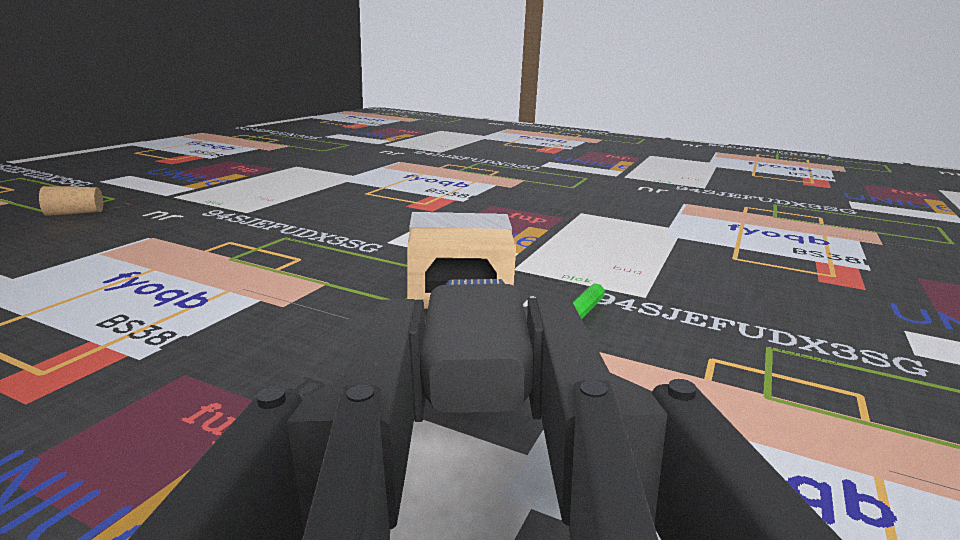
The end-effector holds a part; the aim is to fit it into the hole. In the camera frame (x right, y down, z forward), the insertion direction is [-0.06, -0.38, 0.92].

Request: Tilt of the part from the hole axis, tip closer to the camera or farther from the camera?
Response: farther
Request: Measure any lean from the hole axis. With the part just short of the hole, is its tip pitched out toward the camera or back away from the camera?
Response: Back away from the camera
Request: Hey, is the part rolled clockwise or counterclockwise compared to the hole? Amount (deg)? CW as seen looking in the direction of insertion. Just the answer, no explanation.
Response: counterclockwise, 3 degrees
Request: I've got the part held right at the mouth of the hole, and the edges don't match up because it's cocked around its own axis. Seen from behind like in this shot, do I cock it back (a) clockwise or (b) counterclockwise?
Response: a
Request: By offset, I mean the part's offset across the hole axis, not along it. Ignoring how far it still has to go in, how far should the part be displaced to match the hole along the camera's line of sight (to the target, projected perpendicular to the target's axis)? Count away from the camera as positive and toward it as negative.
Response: -2.7 mm
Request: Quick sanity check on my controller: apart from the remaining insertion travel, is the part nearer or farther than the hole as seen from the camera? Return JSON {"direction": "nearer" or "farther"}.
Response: {"direction": "farther"}
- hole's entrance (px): (461, 275)
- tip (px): (475, 297)
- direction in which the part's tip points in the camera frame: [-0.01, -0.35, 0.93]
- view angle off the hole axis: 23 degrees
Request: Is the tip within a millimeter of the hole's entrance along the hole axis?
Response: no
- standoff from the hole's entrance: 10.5 mm
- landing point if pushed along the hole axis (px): (473, 282)
